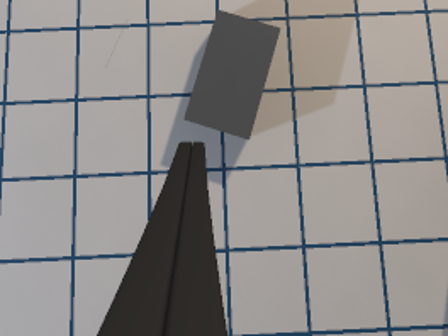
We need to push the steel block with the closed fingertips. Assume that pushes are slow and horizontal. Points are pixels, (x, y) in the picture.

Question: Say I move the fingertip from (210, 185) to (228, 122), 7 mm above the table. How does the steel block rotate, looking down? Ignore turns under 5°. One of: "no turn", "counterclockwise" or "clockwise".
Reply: no turn
